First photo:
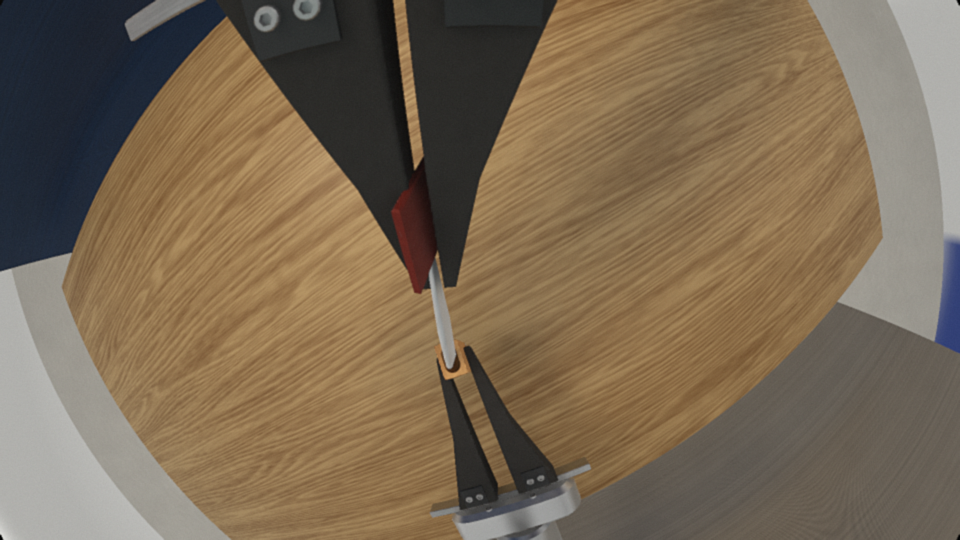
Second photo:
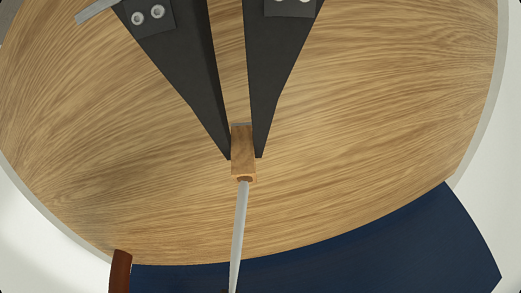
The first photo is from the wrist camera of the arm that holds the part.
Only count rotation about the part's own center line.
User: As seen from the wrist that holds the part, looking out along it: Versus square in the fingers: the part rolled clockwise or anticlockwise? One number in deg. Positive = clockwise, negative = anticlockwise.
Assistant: 19
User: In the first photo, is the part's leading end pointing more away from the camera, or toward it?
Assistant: away
